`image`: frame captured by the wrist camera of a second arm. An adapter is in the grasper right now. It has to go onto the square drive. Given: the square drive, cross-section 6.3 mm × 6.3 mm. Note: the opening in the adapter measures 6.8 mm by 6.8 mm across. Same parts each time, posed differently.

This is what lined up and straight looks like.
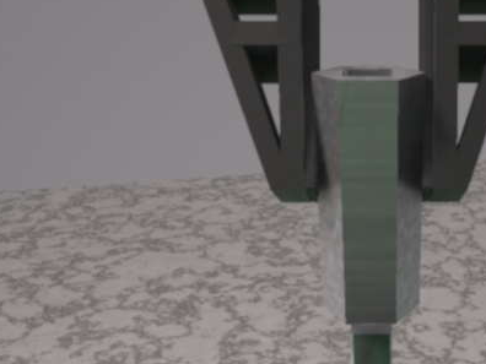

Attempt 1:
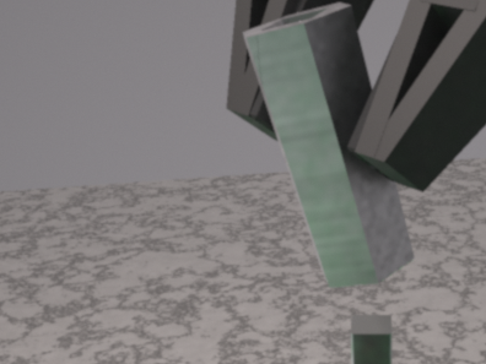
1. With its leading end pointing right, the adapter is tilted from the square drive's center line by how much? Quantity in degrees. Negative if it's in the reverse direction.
14.1
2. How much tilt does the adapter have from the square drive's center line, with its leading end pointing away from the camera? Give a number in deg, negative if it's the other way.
2.6
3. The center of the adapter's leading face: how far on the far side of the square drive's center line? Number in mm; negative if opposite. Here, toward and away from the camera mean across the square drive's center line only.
-1.9
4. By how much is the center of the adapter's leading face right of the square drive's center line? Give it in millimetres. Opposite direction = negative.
-0.6
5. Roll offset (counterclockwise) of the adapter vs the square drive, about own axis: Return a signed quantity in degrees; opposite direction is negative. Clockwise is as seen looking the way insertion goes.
-16.3
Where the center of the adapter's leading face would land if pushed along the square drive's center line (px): (367, 329)

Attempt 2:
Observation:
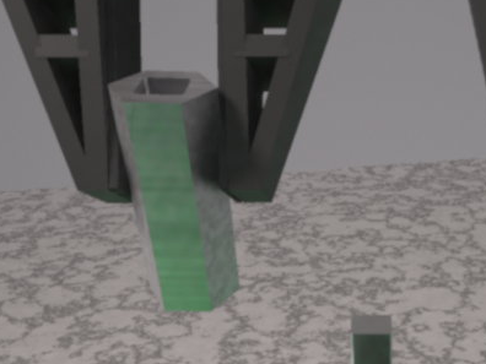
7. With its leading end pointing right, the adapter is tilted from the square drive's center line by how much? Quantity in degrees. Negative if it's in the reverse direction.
-0.7
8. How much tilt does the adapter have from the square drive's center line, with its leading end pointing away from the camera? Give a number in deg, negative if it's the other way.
9.9
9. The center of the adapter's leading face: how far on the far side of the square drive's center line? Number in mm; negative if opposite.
14.8
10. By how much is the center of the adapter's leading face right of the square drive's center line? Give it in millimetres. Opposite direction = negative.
-27.6
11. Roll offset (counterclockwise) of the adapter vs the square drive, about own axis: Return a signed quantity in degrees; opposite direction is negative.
1.4
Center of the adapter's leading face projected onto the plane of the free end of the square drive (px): (196, 296)

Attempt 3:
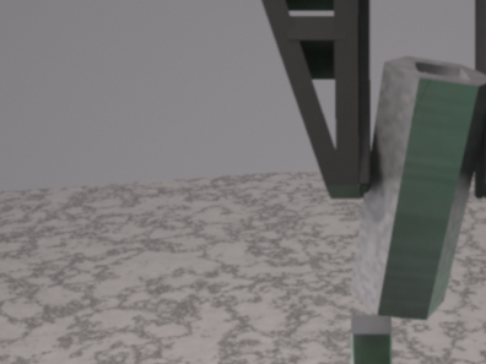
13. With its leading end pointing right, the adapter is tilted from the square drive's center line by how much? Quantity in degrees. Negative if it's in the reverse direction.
-9.1
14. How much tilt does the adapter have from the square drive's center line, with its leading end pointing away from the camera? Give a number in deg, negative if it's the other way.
3.4
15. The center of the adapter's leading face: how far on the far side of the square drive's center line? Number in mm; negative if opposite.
1.1
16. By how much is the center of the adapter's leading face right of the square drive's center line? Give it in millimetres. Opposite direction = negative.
4.0
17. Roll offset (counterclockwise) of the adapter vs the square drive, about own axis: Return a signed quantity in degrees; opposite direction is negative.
5.0
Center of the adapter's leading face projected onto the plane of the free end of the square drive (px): (396, 320)

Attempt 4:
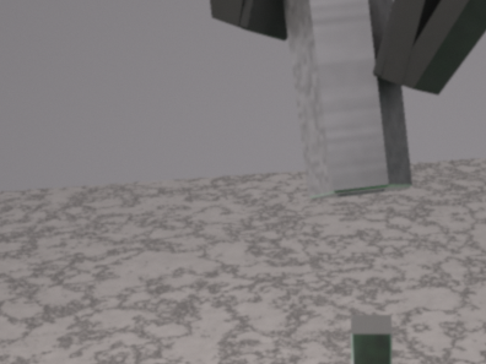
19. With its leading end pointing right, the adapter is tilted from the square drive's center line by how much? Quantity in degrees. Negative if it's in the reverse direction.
6.0
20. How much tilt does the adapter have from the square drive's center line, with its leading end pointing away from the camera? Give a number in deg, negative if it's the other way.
-20.1
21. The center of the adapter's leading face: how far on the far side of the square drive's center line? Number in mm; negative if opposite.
0.8
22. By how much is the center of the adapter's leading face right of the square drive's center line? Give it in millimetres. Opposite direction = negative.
-1.3
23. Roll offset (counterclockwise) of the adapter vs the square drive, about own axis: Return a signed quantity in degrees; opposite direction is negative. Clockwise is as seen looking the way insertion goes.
3.1
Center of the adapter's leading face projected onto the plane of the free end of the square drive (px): (363, 321)

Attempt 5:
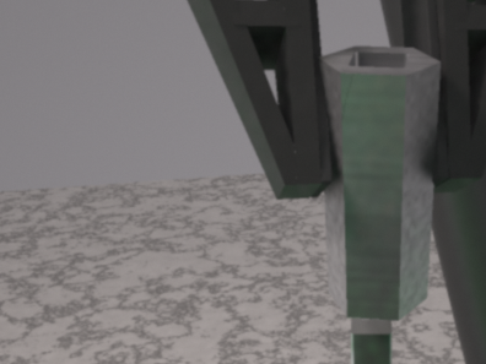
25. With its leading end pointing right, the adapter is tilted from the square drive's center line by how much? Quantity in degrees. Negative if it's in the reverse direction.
-0.6
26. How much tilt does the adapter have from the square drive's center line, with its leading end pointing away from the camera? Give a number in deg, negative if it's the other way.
7.1
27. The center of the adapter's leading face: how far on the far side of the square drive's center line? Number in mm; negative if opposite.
-2.1
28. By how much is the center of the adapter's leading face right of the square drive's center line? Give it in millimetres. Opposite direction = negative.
1.0
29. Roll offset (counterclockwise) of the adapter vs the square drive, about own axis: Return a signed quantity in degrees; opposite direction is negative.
-6.1
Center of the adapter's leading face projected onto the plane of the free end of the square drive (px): (377, 330)

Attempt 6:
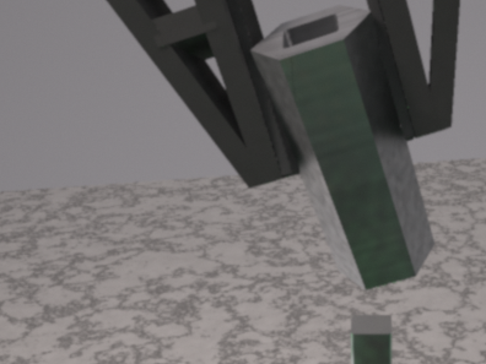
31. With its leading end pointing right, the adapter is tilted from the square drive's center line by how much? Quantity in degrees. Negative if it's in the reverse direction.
15.5
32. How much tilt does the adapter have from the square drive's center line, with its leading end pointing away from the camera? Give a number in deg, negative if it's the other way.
13.5
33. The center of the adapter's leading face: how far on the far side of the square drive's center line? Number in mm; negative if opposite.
-0.1
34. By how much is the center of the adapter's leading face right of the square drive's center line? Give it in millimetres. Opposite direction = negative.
2.4
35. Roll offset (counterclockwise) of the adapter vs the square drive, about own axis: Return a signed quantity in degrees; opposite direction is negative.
3.2
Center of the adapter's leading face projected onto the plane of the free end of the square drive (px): (387, 324)

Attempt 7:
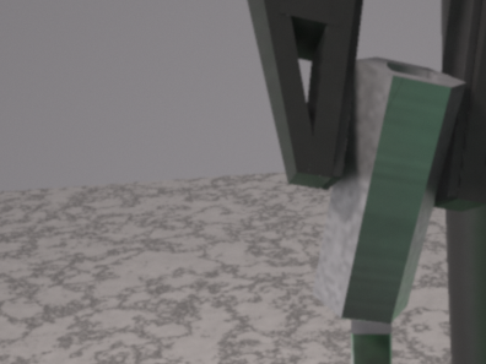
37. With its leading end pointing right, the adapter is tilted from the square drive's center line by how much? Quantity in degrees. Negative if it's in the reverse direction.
-12.5
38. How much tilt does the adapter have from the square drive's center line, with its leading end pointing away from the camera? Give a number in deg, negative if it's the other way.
1.0
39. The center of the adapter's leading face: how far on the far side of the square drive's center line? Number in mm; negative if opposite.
-0.6
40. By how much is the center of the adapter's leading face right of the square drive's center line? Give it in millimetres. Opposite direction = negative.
-1.7
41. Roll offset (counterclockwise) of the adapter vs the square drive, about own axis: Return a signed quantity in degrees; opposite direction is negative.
8.8
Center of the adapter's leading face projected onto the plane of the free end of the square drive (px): (360, 326)
